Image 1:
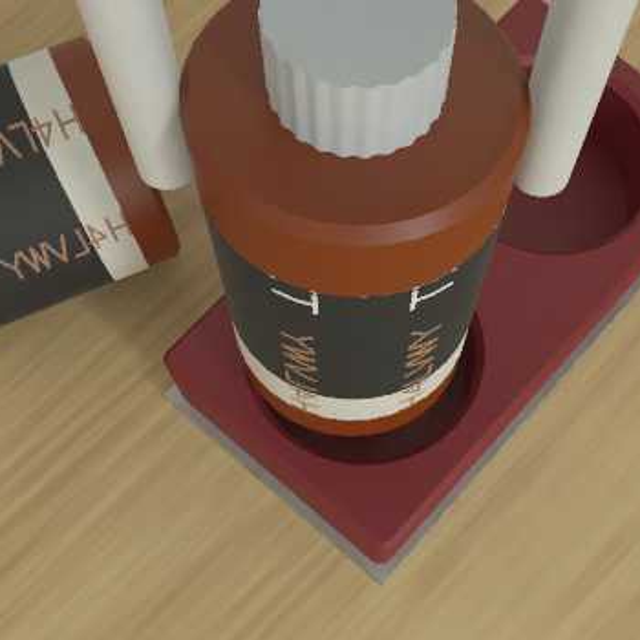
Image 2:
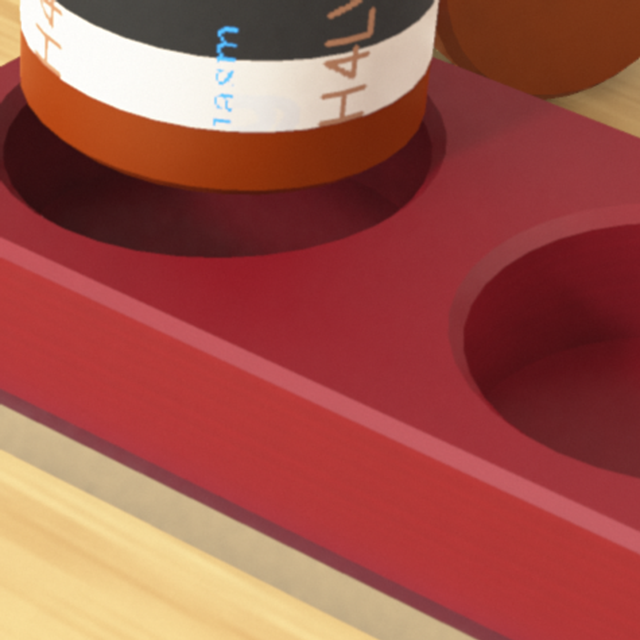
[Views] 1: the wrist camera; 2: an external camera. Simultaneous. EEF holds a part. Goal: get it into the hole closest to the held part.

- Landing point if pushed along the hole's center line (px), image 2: (225, 120)
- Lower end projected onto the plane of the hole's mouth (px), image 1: (350, 345)
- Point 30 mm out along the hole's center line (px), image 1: (366, 286)
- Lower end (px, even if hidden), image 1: (350, 337)
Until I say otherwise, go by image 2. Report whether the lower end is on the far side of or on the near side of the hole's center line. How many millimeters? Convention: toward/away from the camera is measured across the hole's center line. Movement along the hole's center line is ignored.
Far side, 4 mm
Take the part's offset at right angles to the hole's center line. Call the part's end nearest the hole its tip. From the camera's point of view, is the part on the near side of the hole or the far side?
The far side.
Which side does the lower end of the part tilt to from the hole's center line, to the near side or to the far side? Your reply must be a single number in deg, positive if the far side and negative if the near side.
+1
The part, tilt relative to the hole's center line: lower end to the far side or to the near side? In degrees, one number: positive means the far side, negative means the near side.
+1
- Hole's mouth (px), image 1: (364, 348)
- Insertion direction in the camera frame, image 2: [-0.07, 0.81, 0.59]
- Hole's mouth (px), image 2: (219, 133)
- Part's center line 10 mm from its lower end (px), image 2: (229, 31)
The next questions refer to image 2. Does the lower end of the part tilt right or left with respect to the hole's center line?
Left
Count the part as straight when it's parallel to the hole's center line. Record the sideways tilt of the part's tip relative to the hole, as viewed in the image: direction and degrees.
Left, 4°
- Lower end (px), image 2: (224, 94)
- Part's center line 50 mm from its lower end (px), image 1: (353, 195)
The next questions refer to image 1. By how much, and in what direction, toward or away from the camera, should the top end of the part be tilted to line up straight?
4° toward the camera
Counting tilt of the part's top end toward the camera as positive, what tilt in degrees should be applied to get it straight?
4°
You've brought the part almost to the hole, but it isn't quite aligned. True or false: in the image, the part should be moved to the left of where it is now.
False
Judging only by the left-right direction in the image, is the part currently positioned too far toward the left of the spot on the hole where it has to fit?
Yes
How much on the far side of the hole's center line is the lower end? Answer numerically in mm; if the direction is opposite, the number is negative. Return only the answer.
+1
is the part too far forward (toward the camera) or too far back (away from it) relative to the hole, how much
too far back, 1 mm
